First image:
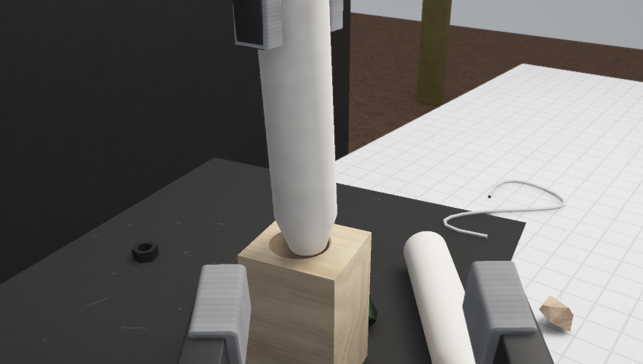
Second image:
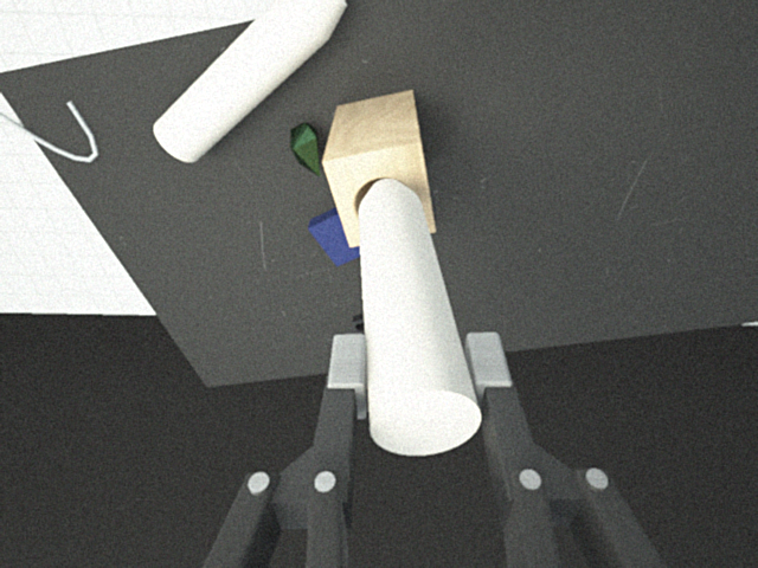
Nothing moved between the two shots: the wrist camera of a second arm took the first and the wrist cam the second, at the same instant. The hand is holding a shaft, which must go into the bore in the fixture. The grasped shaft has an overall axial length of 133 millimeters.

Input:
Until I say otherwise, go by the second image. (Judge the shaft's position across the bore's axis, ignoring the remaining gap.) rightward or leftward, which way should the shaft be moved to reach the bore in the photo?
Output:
leftward

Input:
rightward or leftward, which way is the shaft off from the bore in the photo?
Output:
rightward

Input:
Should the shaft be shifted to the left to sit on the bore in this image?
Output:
Yes

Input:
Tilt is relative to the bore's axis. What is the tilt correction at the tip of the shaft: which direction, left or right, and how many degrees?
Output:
Right, 4°

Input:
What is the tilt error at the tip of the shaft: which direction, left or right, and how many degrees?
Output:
Left, 4°

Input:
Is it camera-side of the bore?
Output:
Yes.

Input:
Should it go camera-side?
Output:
No.
